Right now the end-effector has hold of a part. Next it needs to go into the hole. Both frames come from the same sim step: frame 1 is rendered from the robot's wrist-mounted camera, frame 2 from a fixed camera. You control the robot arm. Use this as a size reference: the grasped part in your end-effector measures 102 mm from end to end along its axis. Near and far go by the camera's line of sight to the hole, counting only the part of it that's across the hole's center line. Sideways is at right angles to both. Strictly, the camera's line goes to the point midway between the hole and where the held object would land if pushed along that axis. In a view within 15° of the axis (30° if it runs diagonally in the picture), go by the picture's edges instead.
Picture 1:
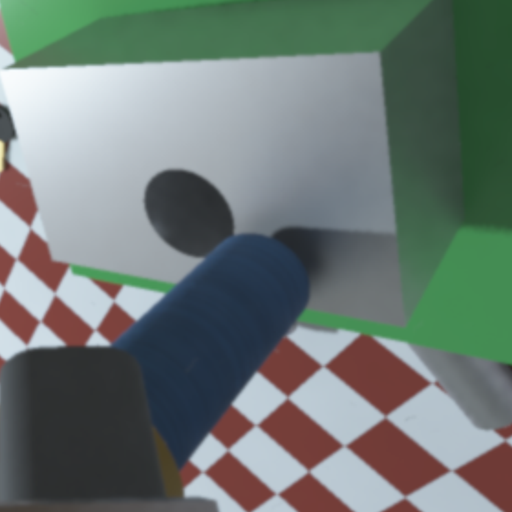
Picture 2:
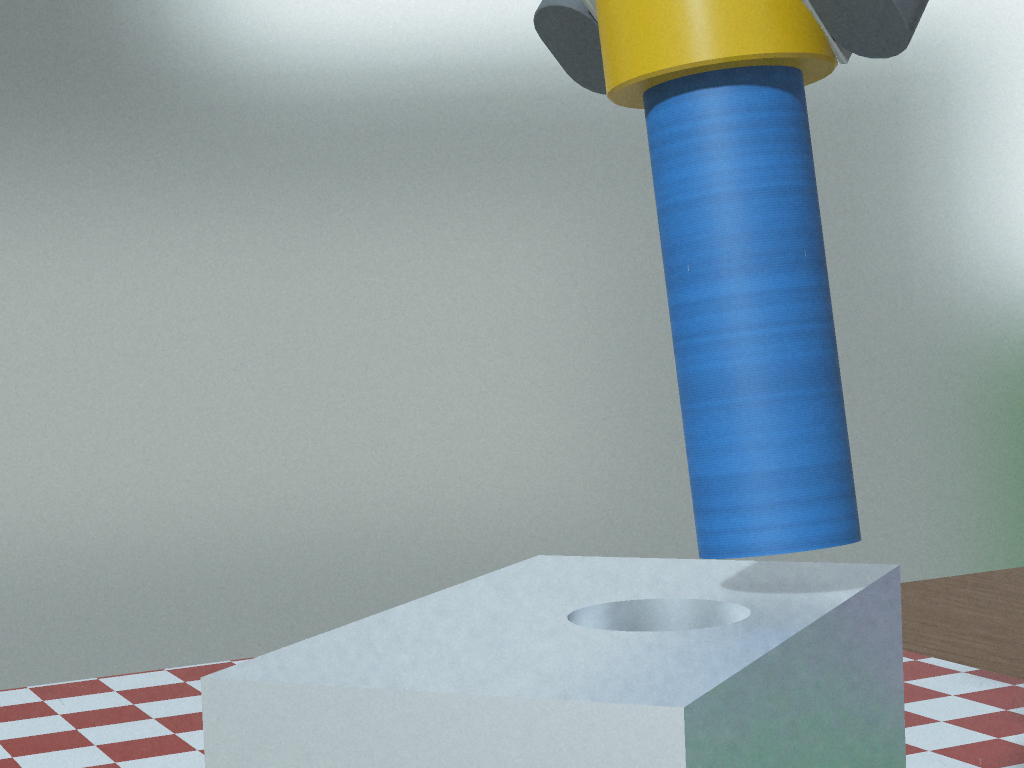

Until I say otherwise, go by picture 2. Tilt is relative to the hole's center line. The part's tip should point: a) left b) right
a

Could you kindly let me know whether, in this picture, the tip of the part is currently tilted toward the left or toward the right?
The tip is tilted toward the right.

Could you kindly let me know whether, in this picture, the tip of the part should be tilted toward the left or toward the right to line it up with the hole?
The tip should be tilted toward the left.

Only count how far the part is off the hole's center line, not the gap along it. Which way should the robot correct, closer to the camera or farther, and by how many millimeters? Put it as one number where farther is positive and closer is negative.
-13.7 mm

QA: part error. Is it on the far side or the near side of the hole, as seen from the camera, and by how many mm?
Far side, 13.7 mm

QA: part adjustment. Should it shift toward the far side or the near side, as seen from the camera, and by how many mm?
Near side, 13.7 mm

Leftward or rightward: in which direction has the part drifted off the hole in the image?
Rightward

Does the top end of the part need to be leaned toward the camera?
Yes

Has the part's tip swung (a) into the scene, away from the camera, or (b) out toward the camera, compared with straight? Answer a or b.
b
